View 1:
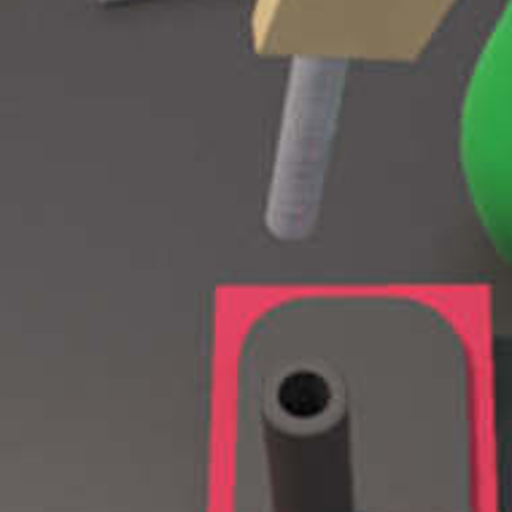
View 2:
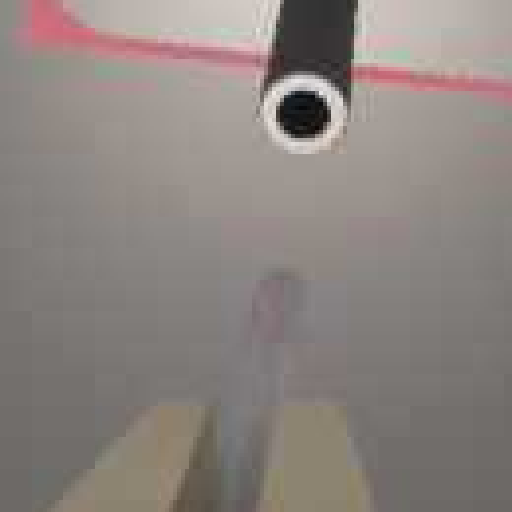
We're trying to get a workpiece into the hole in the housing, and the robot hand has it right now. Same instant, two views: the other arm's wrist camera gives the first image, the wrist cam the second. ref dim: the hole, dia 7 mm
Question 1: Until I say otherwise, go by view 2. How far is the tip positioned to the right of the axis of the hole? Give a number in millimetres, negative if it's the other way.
0.6
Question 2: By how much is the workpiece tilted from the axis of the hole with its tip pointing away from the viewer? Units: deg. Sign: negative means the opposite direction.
8
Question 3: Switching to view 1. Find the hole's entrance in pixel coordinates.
(304, 394)
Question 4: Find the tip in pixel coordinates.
(290, 221)
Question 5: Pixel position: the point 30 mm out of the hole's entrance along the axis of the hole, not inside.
(294, 278)
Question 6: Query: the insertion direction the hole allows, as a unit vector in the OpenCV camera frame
[0.11, 0.55, 0.83]
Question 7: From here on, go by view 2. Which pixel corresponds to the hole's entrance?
(303, 114)
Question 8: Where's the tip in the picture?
(283, 292)
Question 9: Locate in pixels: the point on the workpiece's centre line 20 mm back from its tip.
(268, 376)
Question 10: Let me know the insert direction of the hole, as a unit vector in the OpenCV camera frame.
[0.01, -0.25, 0.97]
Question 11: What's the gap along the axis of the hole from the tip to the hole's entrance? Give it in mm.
43.8 mm
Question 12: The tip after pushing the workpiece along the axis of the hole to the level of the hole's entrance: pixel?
(307, 114)
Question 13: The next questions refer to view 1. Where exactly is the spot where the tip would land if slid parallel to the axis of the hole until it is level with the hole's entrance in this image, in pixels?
(304, 398)
